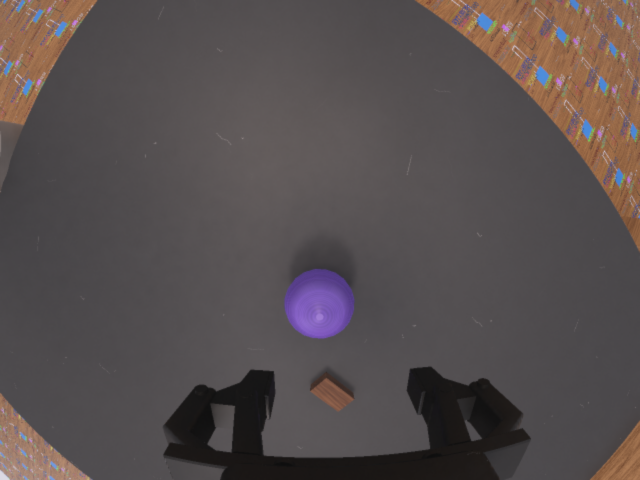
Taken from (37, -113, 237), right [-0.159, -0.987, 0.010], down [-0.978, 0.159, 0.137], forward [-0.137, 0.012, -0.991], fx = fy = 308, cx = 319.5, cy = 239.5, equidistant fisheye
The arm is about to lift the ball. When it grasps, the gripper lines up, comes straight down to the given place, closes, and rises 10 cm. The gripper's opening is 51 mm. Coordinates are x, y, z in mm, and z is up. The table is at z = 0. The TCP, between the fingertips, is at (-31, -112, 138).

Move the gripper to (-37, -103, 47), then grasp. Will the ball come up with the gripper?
No.

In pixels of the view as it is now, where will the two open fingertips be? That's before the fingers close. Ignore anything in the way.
(281, 313) and (358, 313)

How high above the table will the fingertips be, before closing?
47 mm

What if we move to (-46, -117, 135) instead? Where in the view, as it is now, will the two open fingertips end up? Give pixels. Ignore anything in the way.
(295, 405) and (418, 400)

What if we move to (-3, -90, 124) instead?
(212, 308) and (339, 312)
